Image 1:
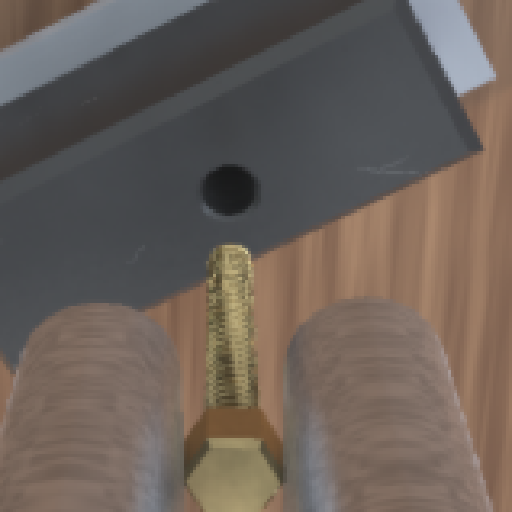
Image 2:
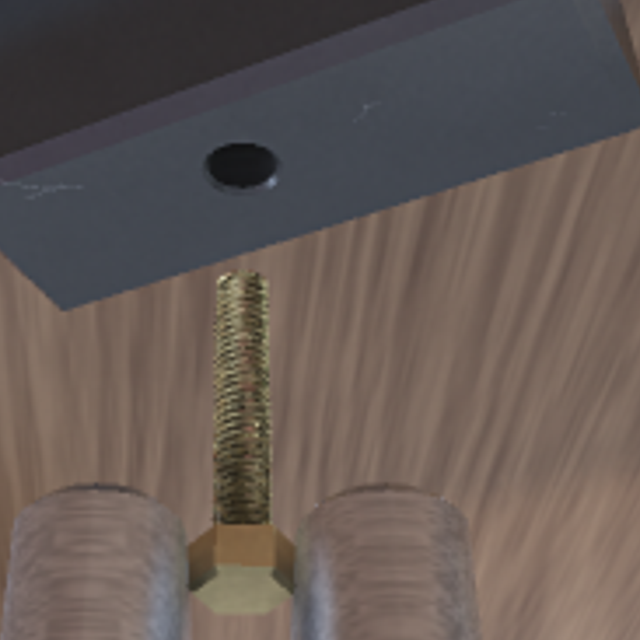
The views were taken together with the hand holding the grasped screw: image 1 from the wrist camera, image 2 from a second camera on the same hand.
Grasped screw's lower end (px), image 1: (230, 262)
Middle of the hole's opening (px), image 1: (229, 193)
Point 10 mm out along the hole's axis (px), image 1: (230, 252)
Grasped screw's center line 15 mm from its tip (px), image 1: (231, 383)
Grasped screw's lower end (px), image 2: (242, 284)
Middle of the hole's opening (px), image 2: (242, 169)
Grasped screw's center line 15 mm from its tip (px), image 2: (242, 465)
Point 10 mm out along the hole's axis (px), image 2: (242, 270)
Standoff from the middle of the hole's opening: 11 mm
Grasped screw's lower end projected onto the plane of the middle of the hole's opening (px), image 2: (242, 169)
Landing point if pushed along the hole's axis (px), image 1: (229, 193)

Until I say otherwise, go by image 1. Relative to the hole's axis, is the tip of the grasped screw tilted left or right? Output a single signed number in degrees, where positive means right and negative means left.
0

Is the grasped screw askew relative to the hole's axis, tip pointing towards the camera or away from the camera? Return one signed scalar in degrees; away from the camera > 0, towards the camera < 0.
0
